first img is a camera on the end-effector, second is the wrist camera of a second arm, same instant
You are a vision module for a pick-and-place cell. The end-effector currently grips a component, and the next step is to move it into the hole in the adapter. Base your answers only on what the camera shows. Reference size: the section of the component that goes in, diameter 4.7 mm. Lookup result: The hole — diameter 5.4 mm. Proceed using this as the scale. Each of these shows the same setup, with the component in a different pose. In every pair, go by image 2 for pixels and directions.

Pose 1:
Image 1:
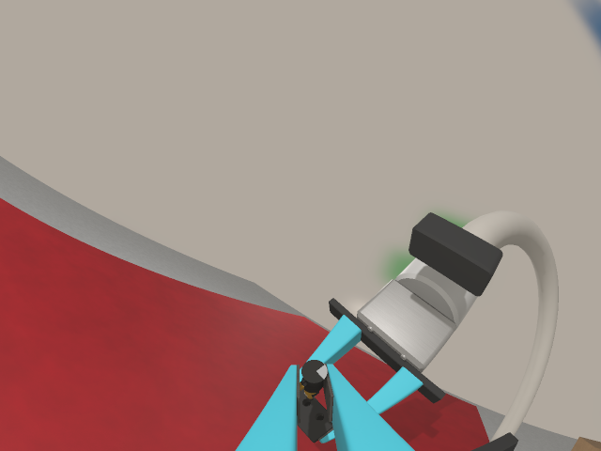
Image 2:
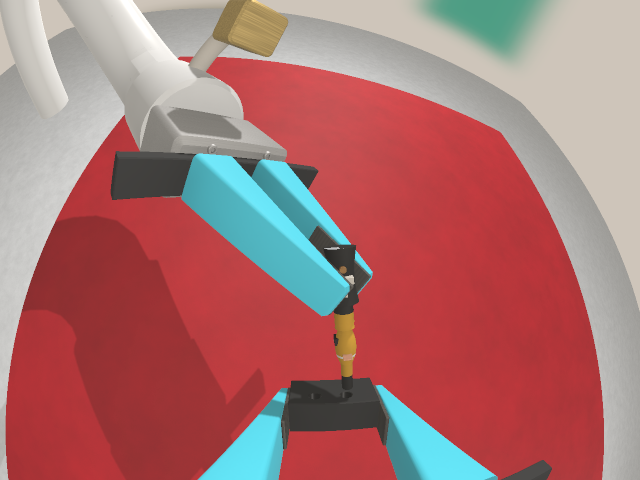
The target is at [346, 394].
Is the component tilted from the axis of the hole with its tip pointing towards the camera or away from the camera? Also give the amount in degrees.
Away, 6°

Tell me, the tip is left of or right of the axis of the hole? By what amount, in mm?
0 mm
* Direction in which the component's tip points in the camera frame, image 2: [0.08, 0.99, 0.11]

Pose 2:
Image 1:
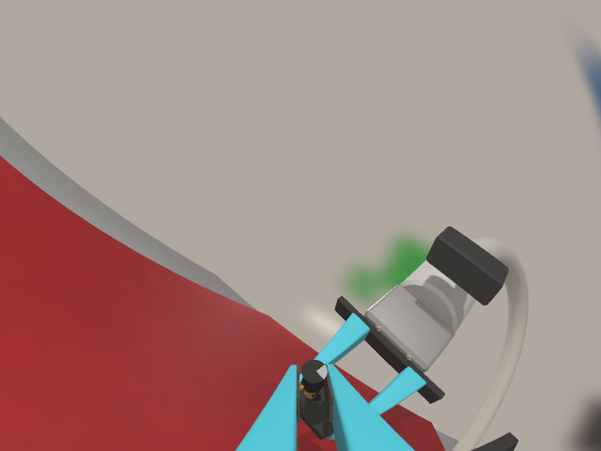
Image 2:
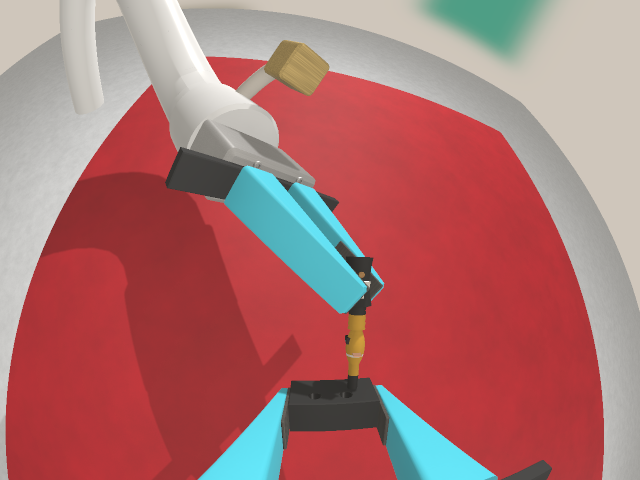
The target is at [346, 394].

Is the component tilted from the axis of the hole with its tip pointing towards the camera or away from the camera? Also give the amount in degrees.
Towards, 4°

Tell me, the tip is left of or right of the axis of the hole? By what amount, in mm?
Right, 2 mm
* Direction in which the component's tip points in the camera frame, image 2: [-0.03, 1.00, -0.05]

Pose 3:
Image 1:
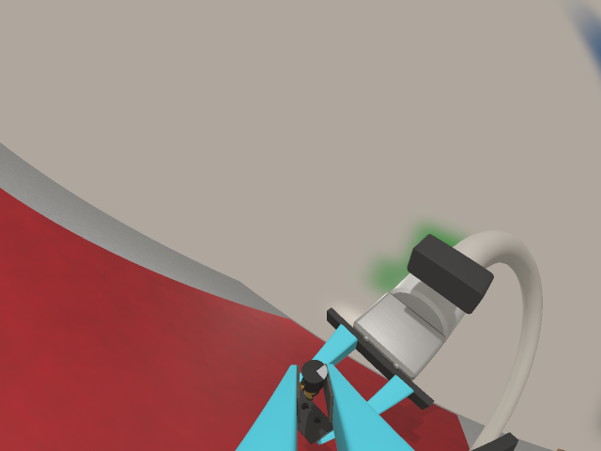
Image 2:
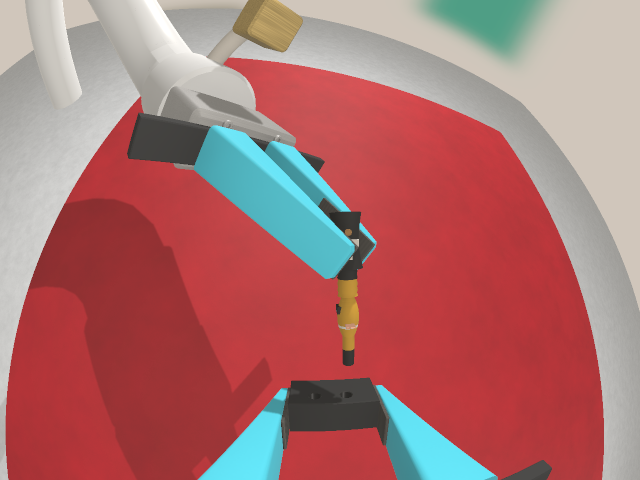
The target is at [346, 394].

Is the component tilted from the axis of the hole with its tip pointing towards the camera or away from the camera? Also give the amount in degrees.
Away, 2°

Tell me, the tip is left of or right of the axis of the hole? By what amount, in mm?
Right, 1 mm
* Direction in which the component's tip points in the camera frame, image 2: [0.04, 1.00, 0.05]

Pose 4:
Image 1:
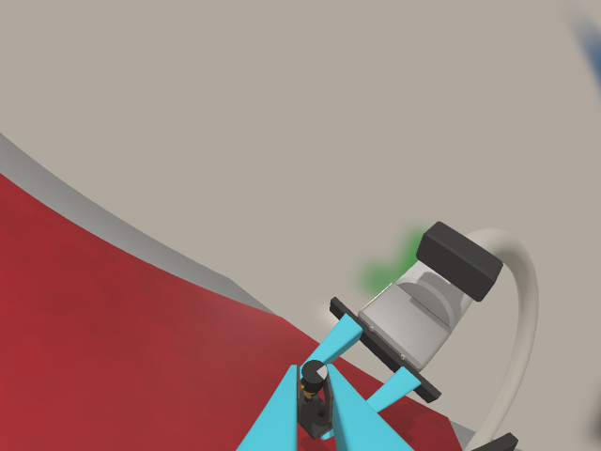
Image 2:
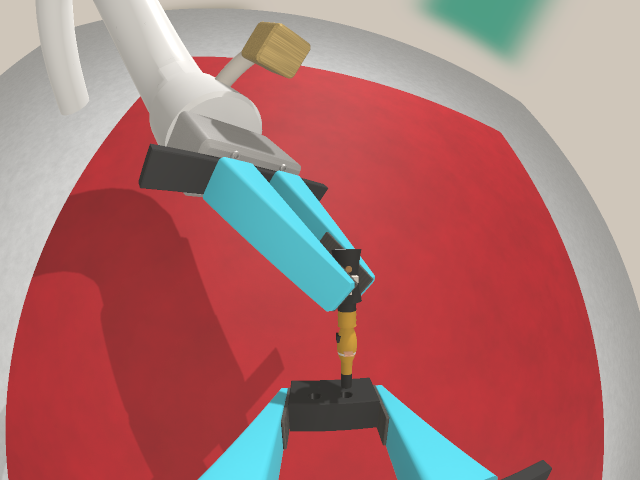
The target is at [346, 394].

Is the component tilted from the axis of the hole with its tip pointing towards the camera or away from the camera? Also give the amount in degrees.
0°

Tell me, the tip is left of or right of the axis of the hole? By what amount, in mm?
0 mm
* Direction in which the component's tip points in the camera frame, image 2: [0.02, 1.00, 0.01]

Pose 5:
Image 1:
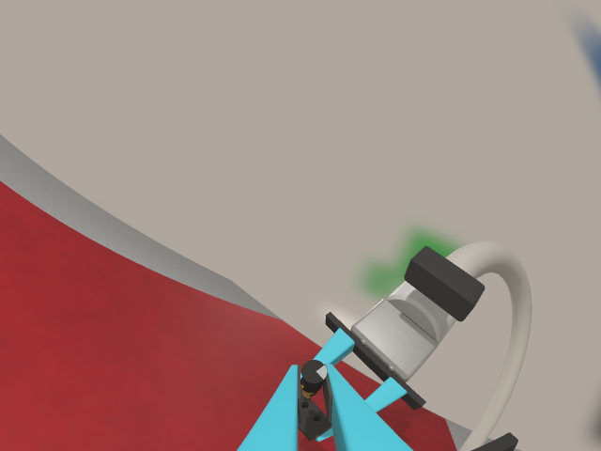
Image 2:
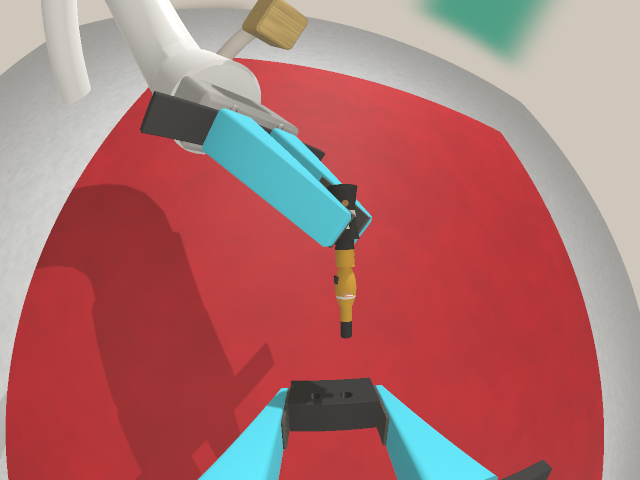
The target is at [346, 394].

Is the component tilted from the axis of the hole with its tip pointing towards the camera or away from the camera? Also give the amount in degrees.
Away, 1°

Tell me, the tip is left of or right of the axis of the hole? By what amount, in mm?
Left, 1 mm
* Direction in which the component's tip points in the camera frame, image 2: [0.03, 1.00, 0.03]
